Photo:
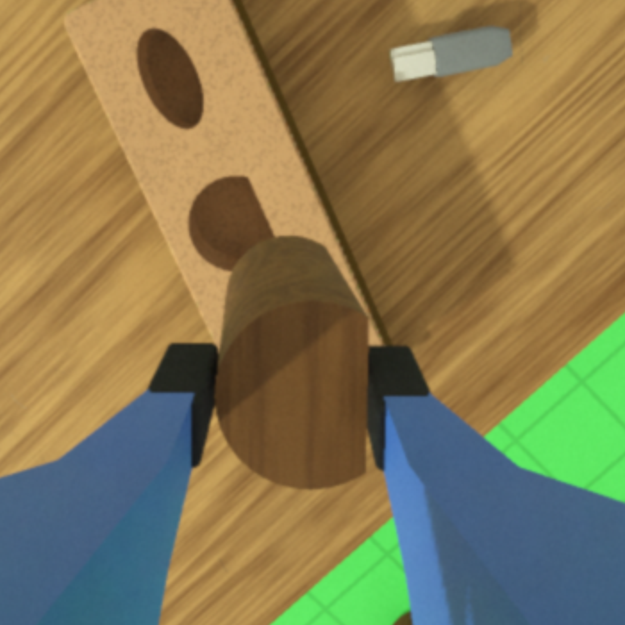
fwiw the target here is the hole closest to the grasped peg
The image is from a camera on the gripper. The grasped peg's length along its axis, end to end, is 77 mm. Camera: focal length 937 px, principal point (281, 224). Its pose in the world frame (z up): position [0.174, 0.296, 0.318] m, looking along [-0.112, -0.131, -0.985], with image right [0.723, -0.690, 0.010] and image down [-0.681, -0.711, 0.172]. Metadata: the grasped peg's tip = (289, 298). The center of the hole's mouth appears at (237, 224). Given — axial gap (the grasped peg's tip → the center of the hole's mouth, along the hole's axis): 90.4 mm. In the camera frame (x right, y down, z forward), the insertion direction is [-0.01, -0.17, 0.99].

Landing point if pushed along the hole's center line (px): (284, 229)
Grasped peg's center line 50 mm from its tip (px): (301, 351)
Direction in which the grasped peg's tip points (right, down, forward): [-0.04, -0.12, 0.99]

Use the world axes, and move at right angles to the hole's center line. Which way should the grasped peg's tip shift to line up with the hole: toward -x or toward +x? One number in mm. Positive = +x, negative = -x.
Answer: -9.9

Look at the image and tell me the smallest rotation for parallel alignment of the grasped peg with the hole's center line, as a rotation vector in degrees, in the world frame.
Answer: [1, -3, 0]

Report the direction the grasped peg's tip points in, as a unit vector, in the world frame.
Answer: [-0.06, -0.02, -1.00]

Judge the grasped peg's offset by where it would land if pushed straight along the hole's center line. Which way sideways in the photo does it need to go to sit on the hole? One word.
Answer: left

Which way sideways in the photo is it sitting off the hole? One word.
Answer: right

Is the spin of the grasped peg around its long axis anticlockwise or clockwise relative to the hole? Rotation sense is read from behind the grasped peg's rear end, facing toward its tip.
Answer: Clockwise
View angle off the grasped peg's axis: 11°

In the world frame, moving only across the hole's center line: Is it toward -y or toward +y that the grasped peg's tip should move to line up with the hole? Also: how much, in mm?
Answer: +y, 12.0 mm

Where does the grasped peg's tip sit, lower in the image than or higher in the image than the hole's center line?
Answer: Lower
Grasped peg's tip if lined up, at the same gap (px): (222, 290)

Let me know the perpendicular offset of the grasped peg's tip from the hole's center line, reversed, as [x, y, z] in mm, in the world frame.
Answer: [-9.9, 12.0, 0.0]
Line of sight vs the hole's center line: 10°

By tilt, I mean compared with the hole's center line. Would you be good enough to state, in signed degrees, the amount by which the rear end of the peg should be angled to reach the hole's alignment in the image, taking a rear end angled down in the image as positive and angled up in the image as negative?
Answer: +3°

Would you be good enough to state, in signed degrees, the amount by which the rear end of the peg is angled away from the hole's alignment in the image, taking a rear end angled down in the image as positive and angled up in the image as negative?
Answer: -3°
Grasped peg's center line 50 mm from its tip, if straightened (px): (293, 366)
